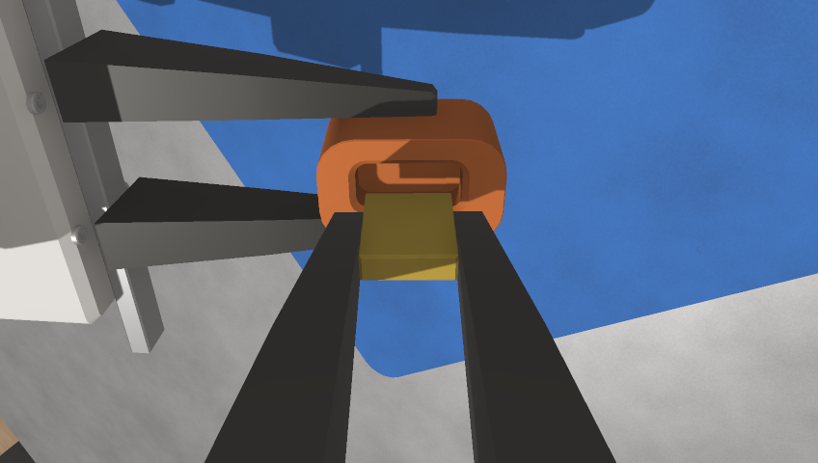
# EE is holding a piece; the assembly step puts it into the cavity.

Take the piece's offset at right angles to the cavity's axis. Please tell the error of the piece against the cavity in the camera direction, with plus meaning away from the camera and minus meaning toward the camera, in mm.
+2.4 mm
